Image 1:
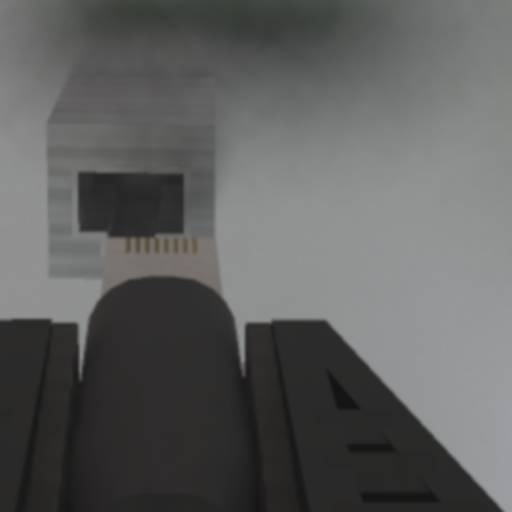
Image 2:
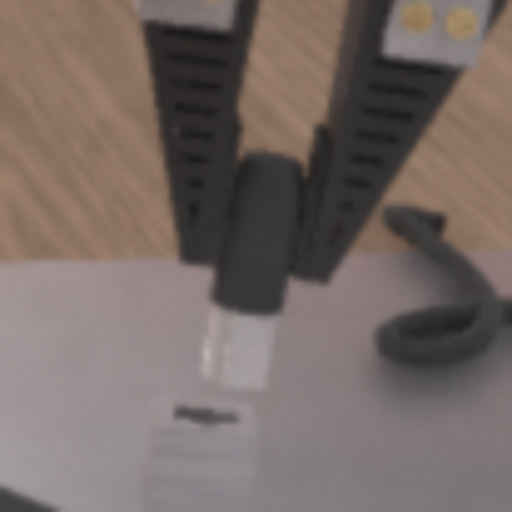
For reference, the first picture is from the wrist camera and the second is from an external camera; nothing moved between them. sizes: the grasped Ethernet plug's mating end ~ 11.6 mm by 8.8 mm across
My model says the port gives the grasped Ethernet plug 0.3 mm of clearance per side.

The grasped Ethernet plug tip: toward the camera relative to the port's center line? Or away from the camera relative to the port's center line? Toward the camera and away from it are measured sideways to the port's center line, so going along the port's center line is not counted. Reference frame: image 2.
toward
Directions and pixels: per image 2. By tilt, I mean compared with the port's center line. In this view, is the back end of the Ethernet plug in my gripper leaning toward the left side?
No
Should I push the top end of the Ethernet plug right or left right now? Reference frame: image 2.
Left
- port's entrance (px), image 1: (130, 202)
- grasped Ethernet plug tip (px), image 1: (161, 265)
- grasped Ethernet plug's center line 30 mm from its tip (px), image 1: (162, 434)
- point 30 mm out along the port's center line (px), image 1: (104, 336)
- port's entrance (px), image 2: (205, 415)
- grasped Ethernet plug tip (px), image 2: (232, 379)
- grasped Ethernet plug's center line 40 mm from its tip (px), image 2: (268, 180)
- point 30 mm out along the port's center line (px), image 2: (223, 267)
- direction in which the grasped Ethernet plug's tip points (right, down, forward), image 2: [-0.16, 0.97, 0.21]
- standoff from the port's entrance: 0.89 cm
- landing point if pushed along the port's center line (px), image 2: (227, 423)
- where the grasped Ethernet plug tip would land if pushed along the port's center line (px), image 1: (165, 231)
